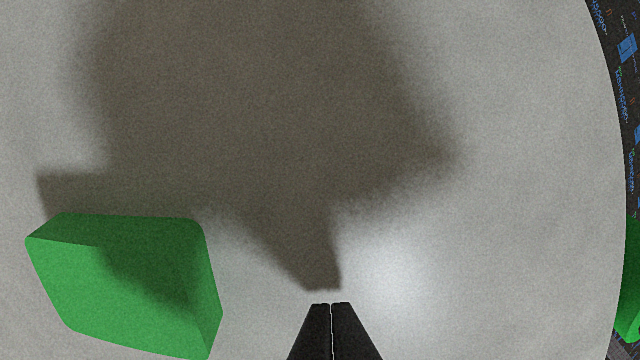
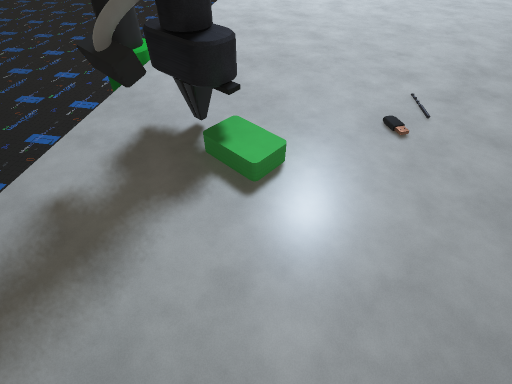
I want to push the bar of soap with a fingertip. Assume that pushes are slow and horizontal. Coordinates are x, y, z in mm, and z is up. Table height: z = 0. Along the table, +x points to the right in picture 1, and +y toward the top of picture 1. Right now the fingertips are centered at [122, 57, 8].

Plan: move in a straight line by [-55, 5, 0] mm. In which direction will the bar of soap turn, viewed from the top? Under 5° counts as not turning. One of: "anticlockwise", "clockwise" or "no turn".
no turn

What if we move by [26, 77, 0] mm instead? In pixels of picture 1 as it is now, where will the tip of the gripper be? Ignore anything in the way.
[425, 95]

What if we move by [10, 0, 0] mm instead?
[356, 309]
